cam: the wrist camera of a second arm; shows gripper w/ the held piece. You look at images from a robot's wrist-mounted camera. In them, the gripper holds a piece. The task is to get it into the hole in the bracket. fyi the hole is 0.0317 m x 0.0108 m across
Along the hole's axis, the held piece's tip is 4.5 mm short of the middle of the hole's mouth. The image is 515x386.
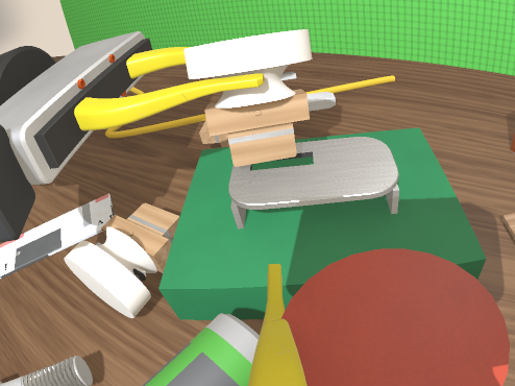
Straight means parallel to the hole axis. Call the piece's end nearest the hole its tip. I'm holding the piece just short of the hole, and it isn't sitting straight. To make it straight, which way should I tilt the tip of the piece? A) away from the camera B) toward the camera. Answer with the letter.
A

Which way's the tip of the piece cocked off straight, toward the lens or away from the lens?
Toward

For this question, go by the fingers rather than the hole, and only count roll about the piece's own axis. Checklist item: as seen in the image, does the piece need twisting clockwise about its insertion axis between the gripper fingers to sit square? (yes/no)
Yes

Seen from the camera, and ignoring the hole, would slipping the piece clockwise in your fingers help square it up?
Yes

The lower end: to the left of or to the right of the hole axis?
Left

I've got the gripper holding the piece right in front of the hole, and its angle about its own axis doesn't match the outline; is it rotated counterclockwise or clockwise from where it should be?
It's rotated 9° counterclockwise from where it should be.

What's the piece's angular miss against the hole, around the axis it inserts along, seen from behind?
9 degrees counterclockwise
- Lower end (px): [264, 158]
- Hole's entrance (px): [281, 161]
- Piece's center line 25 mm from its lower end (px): [256, 109]
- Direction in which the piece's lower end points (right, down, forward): [0.13, 0.93, 0.34]
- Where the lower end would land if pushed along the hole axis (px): [266, 165]
